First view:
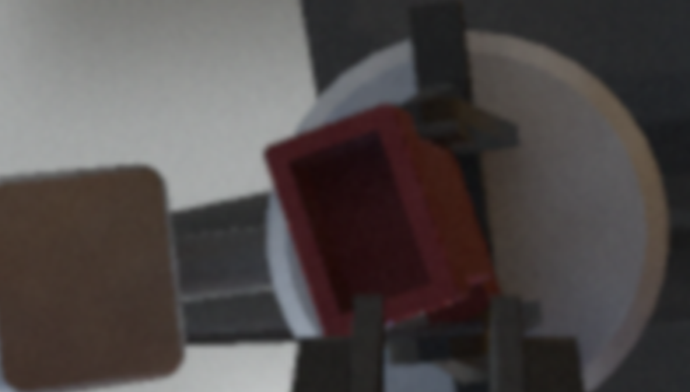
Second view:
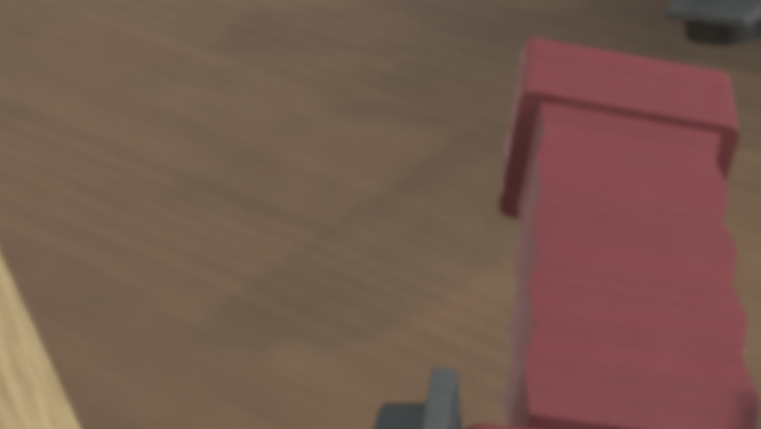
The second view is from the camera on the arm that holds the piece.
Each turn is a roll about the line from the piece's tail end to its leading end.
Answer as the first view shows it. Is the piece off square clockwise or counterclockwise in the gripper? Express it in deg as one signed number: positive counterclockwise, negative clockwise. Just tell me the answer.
12.2

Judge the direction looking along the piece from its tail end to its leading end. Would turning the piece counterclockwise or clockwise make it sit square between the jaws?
Counterclockwise

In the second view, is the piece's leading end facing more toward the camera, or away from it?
Away
